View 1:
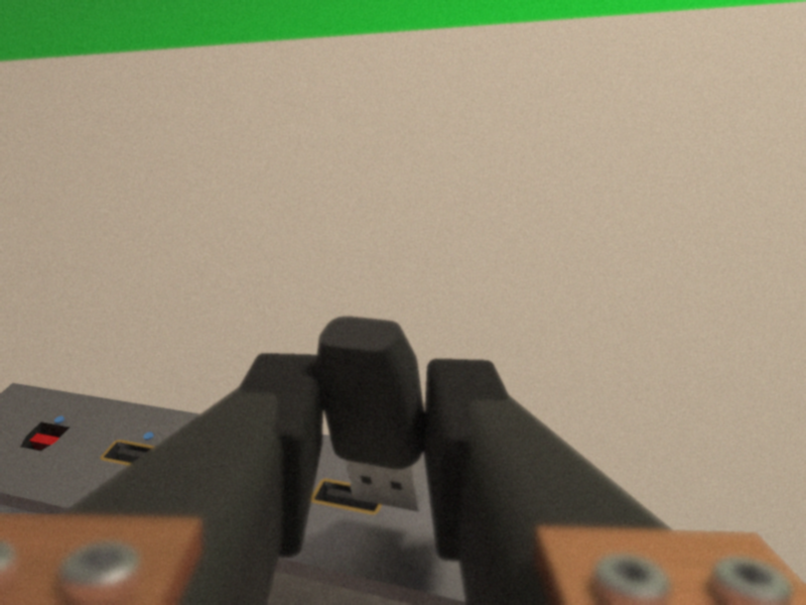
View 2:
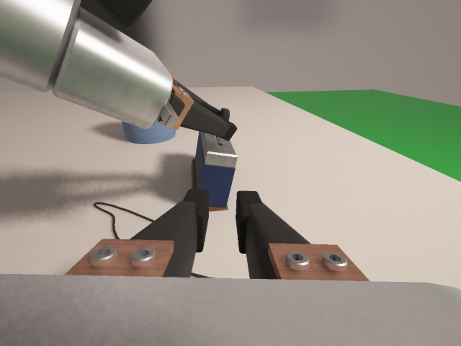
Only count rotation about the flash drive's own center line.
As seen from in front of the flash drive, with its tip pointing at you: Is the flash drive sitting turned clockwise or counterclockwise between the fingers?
Counterclockwise
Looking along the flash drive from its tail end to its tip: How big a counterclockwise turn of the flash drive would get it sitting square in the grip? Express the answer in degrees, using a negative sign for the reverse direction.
20
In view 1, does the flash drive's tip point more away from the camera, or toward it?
Away
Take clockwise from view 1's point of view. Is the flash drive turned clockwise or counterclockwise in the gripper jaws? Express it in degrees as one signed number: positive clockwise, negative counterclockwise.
20
